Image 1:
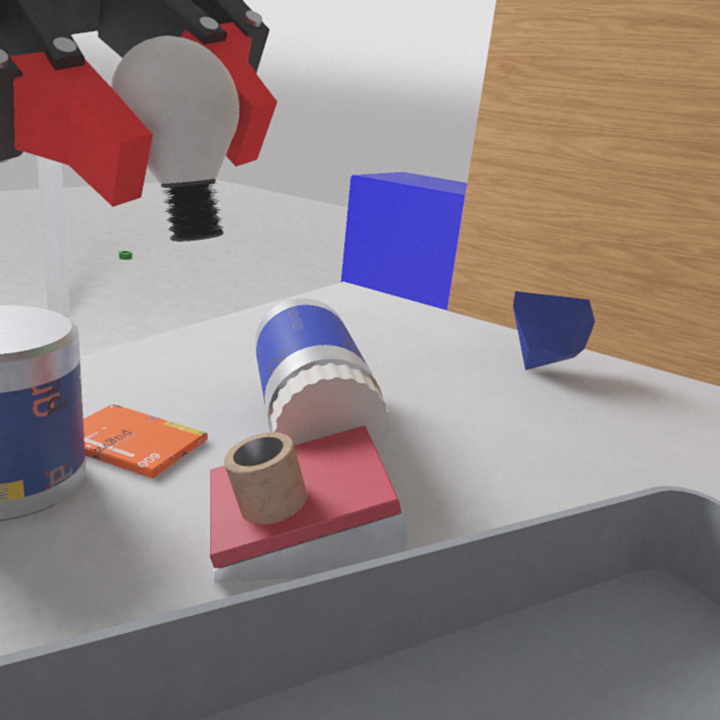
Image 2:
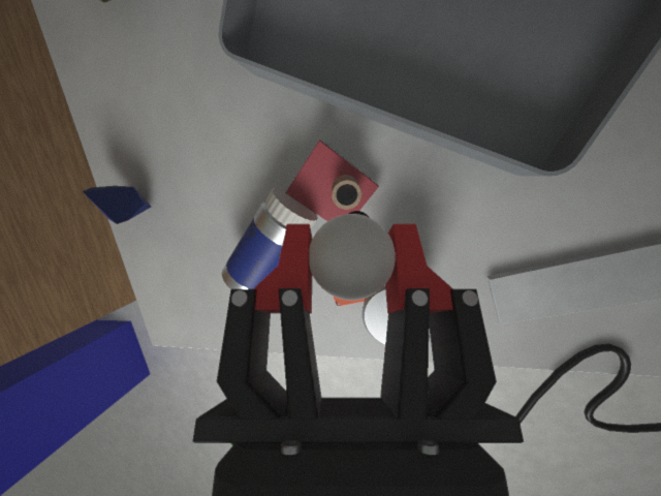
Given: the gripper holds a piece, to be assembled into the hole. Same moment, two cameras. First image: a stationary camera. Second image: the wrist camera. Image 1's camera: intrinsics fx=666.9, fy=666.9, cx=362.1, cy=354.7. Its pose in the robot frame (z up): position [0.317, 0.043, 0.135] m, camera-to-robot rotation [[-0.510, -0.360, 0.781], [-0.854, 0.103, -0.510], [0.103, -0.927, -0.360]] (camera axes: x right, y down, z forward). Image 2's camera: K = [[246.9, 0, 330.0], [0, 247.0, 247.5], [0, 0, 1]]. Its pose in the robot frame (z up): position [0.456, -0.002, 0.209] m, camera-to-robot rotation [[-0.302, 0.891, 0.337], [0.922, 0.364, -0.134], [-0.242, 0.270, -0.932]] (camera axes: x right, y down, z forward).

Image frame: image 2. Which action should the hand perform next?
Tilt the piece's tail end 9° right, pivoting on its leading end. Shift the piece 3.6 mm toward the bottom of the picture. Then slide it straight in.
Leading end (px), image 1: [197, 237]
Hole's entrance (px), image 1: [258, 451]
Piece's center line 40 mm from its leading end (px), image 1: [169, 66]
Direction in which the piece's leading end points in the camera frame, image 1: [0.09, 0.95, 0.31]
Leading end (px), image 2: [356, 224]
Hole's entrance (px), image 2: [346, 195]
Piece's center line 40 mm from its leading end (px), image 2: [348, 269]
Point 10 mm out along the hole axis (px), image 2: [347, 198]
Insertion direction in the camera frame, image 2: [0.00, -0.45, 0.89]
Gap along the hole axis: 66.3 mm
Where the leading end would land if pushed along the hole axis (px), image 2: [347, 189]
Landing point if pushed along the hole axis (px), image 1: [264, 454]
